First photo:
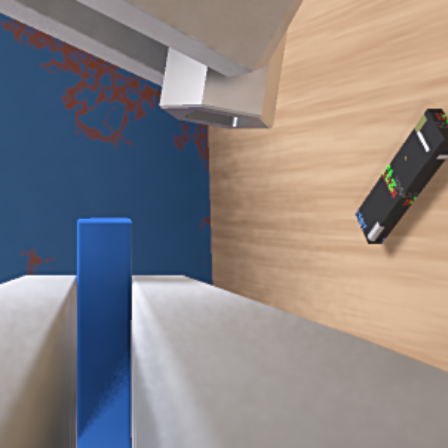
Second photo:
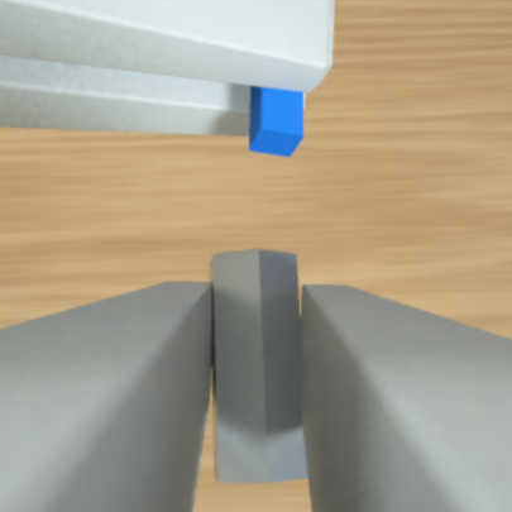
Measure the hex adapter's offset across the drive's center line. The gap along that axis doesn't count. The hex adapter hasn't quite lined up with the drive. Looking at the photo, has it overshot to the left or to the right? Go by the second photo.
It has overshot to the left.
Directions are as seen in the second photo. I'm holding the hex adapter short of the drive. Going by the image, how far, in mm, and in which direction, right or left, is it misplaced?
3.2 mm, left
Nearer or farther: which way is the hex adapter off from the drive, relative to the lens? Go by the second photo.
Farther
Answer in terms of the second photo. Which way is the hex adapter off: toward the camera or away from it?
Away from the camera, 13.0 mm.
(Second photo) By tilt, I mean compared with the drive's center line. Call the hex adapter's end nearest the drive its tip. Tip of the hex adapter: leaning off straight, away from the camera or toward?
Toward
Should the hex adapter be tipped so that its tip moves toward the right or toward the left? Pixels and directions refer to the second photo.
Its tip should move toward the right.
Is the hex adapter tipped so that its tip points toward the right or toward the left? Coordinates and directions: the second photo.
Its tip points toward the left.
